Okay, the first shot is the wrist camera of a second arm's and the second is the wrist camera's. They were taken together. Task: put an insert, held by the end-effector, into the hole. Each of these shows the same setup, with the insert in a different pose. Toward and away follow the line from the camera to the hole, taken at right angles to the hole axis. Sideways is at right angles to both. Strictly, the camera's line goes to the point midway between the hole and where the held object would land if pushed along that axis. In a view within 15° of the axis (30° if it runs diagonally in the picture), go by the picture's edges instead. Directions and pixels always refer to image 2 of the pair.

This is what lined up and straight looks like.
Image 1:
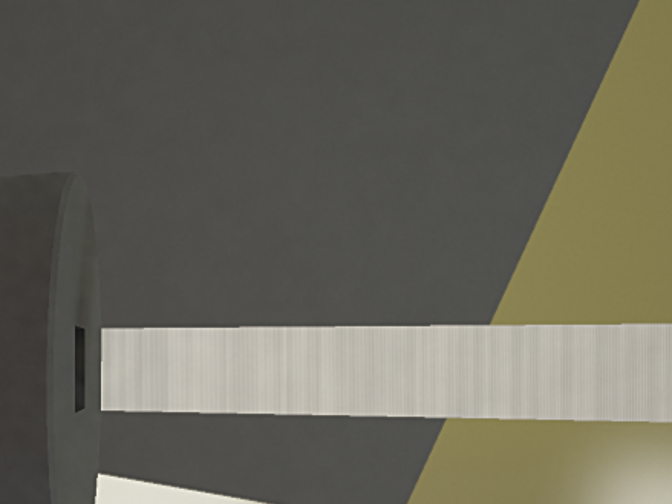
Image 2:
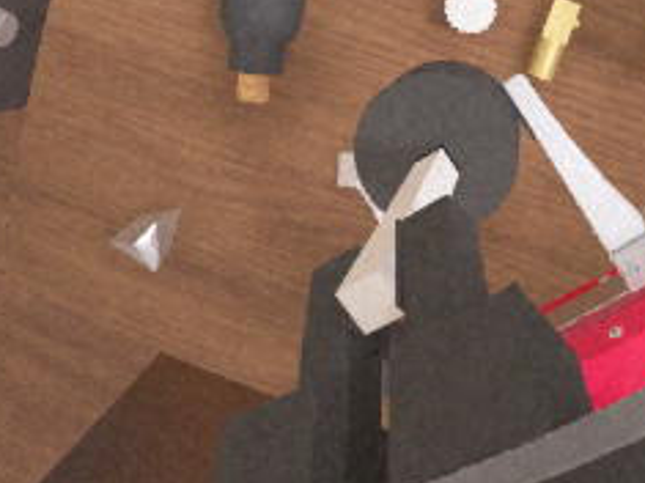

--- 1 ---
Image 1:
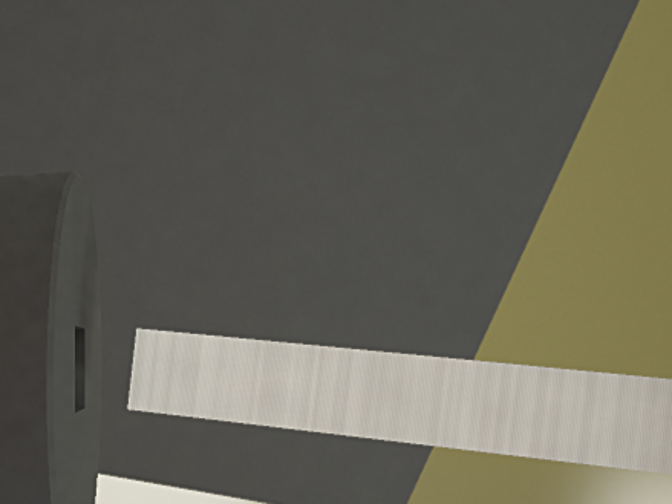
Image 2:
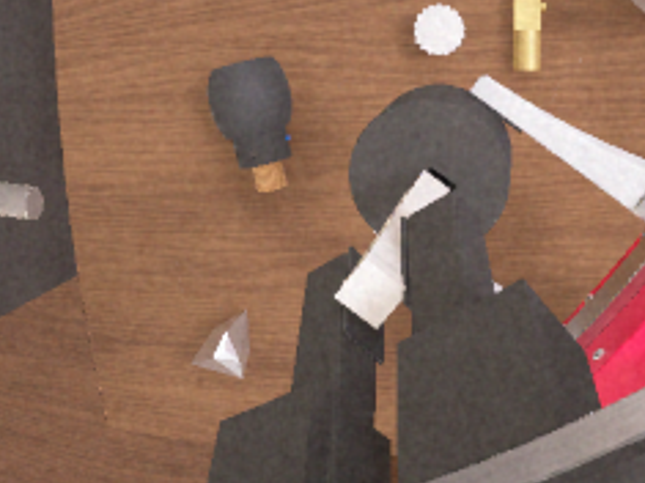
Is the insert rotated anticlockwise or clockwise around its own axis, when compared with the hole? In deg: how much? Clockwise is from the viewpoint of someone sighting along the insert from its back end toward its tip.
clockwise, 2°
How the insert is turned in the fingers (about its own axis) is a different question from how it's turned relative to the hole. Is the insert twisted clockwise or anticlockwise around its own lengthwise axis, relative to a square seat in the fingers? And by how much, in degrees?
anticlockwise, 20°
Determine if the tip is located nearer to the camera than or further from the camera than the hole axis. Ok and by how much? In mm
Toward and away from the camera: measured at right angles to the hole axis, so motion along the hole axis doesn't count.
nearer, 0.4 mm
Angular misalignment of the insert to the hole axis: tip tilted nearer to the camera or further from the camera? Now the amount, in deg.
further, 6°
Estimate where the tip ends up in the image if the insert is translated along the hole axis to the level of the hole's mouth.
(430, 185)

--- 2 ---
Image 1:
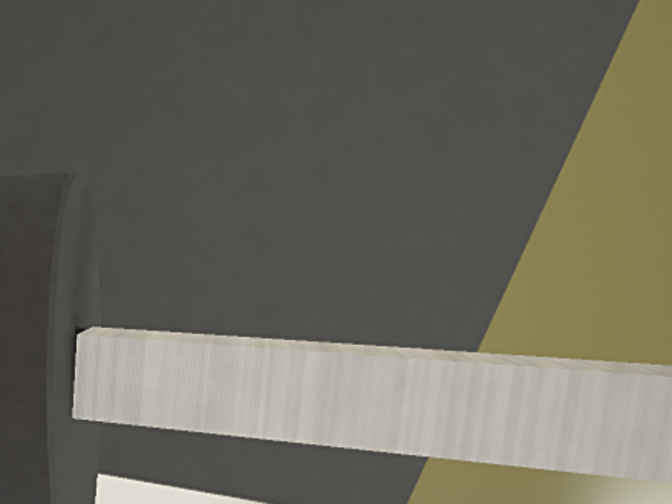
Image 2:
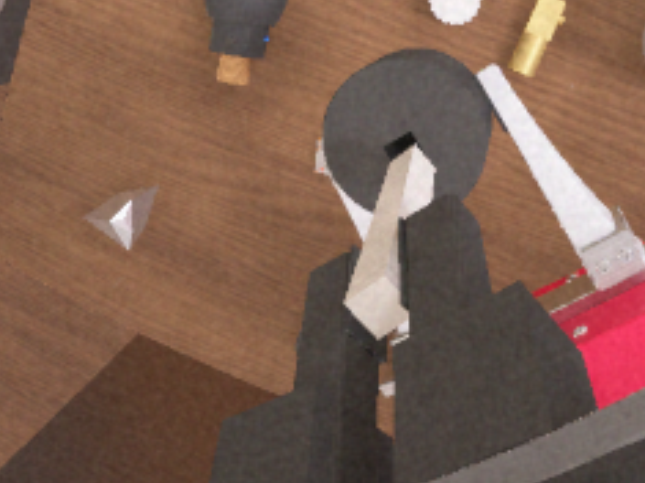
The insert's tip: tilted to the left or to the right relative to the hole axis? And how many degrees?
left, 6°
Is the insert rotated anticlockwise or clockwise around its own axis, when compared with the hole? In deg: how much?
anticlockwise, 8°
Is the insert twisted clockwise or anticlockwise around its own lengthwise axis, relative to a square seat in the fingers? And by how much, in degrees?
anticlockwise, 5°
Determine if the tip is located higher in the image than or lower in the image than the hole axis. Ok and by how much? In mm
lower, 3.5 mm
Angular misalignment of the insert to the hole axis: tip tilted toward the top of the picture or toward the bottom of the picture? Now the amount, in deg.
up, 1°
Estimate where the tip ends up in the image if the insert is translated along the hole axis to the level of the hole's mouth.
(412, 164)

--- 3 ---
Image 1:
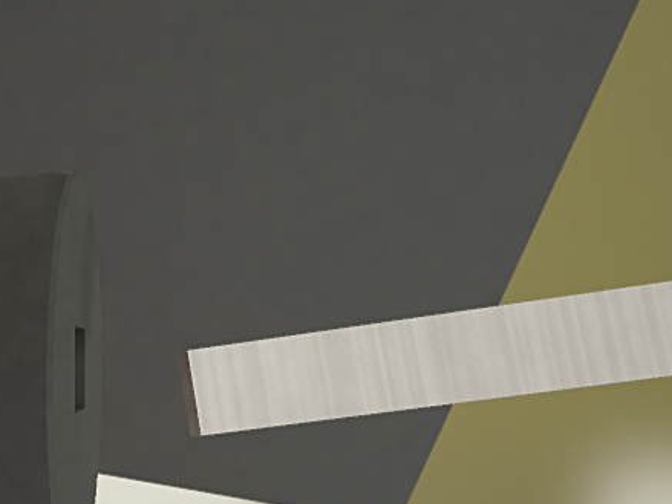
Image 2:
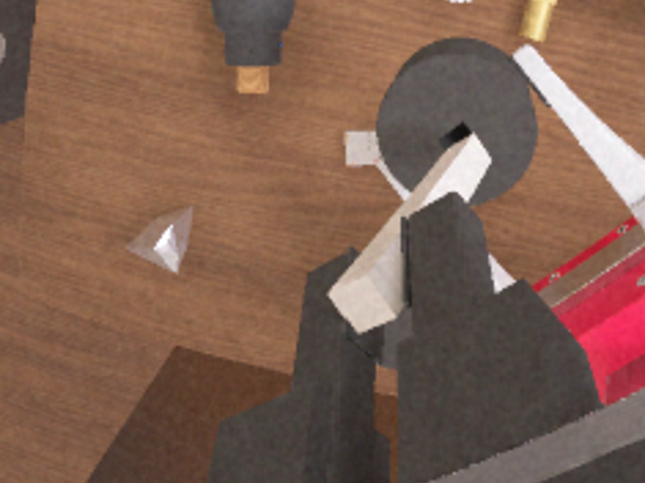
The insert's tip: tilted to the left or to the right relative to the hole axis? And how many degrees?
right, 11°
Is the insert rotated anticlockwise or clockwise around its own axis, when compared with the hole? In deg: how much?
clockwise, 5°
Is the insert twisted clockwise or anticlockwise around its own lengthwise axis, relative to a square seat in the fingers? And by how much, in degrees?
0°
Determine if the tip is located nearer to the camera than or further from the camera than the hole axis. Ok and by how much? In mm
nearer, 1.1 mm
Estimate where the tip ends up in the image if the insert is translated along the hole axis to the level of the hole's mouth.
(470, 140)

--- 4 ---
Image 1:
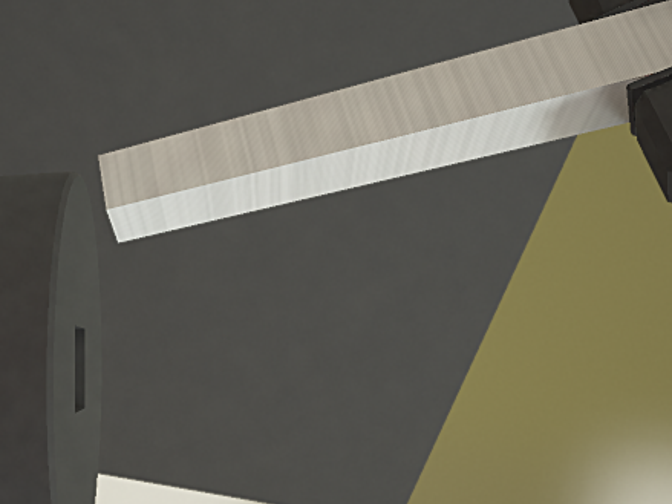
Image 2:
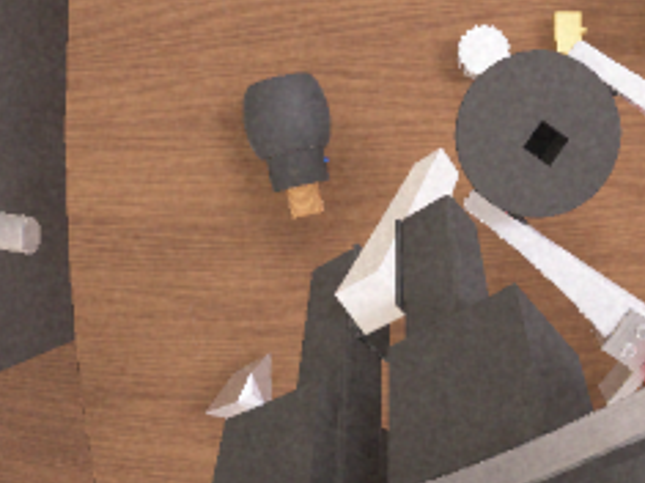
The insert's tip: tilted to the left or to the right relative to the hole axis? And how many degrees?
right, 4°
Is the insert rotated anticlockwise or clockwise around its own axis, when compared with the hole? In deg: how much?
clockwise, 22°
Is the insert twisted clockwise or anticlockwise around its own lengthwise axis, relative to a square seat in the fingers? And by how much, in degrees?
0°
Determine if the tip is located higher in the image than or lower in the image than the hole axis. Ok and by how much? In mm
lower, 7.6 mm
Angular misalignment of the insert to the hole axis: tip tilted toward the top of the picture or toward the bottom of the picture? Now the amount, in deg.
up, 10°
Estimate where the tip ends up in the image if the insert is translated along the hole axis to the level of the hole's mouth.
(436, 168)
